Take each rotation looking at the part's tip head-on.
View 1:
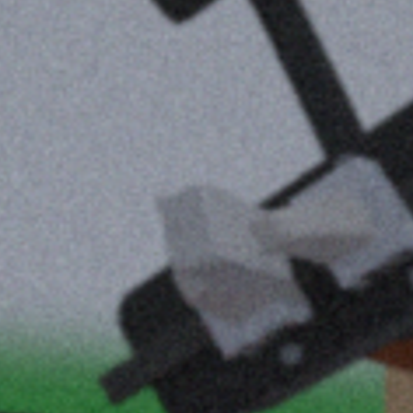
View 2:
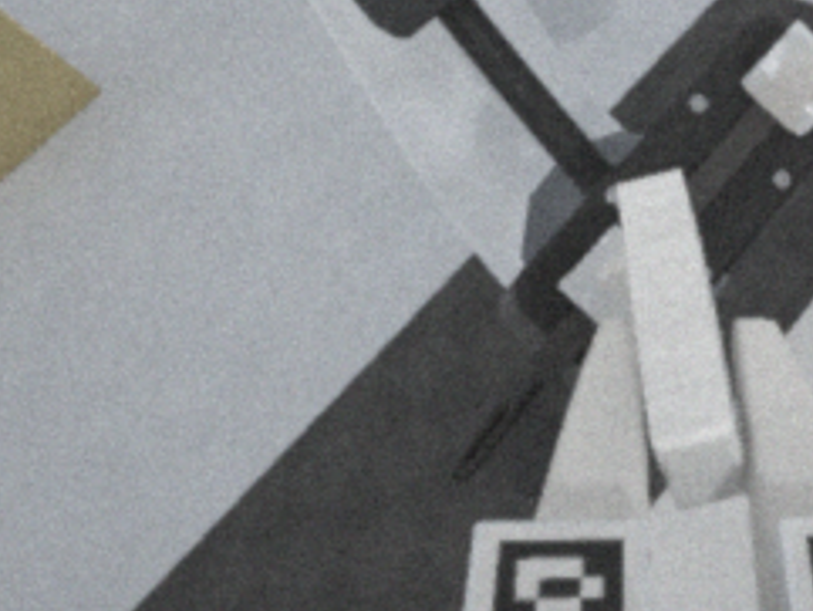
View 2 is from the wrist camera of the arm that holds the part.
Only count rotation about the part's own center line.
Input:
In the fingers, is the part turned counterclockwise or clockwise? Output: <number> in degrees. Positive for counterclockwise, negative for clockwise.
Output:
-15.7

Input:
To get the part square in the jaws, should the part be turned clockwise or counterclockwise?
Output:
Counterclockwise
